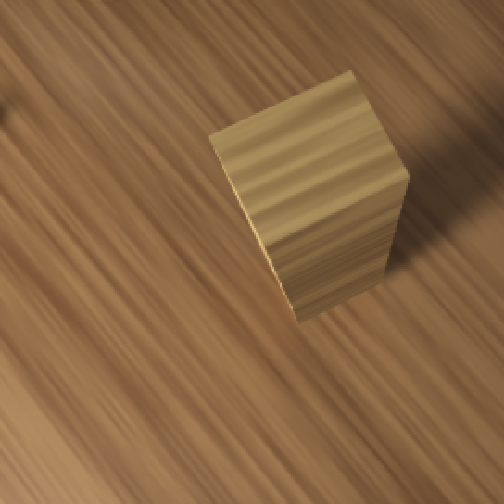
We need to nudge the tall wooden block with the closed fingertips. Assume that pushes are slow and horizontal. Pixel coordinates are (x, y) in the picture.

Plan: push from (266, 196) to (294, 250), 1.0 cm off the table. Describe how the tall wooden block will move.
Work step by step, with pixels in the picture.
In the picture, it goes mostly down.
The center of mass is at (318, 230). Projected to the push's height, it's at (323, 265).
The push's line passes left of the center of mass.
Pushing down, left of the center of mass, turns it counterclockwise.
Answer: It slides, and turns counterclockwise by about 20° (seen from above).
